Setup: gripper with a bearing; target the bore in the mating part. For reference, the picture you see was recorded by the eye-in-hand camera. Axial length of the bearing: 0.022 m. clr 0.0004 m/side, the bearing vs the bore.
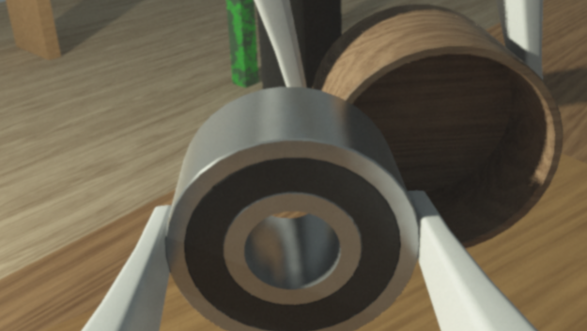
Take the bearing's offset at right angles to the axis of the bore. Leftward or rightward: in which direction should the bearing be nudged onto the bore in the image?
Rightward
